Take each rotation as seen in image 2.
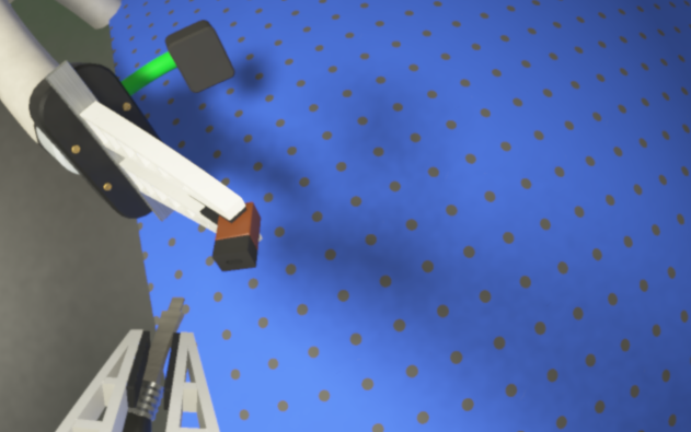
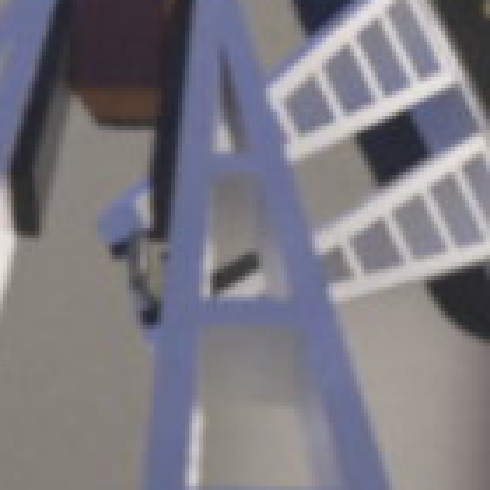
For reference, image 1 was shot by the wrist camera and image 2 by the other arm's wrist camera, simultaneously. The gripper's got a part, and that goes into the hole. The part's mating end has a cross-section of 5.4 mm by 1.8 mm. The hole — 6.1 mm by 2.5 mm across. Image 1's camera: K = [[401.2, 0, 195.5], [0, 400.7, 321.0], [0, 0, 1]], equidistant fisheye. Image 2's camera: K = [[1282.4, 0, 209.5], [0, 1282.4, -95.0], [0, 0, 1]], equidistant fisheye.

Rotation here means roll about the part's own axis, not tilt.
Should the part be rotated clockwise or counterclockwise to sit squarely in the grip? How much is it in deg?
26° counterclockwise
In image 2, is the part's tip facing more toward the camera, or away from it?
toward
